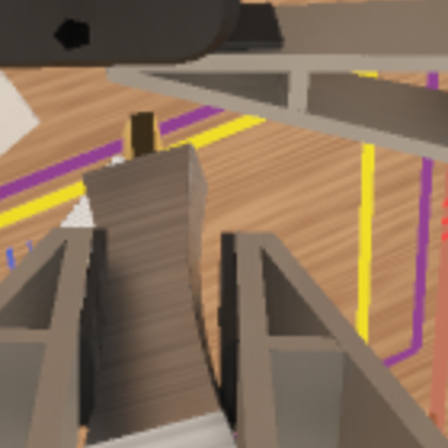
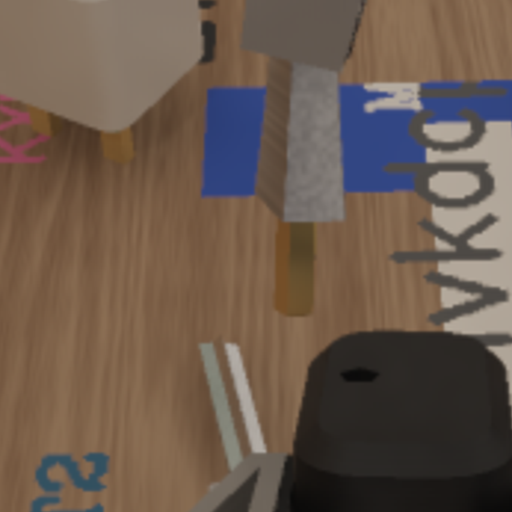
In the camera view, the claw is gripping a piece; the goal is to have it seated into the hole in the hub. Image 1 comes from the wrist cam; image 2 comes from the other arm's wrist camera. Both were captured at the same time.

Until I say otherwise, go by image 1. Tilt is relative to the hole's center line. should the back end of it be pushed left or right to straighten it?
right

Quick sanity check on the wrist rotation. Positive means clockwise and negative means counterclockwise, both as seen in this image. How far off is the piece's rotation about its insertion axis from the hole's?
-19°

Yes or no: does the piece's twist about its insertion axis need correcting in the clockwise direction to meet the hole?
Yes

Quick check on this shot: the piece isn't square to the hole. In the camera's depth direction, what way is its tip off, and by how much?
Away from the camera, 2°

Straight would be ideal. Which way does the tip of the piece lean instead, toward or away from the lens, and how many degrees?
Away from the lens, 2°

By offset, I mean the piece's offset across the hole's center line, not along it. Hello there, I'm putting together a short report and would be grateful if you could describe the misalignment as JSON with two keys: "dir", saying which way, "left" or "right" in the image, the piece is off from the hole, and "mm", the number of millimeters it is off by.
{"dir": "right", "mm": 6.4}

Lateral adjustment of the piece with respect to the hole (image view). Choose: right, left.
Left

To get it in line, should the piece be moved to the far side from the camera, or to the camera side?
To the camera side, 6.3 mm.

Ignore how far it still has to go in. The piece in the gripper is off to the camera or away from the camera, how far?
Away from the camera, 6.3 mm.
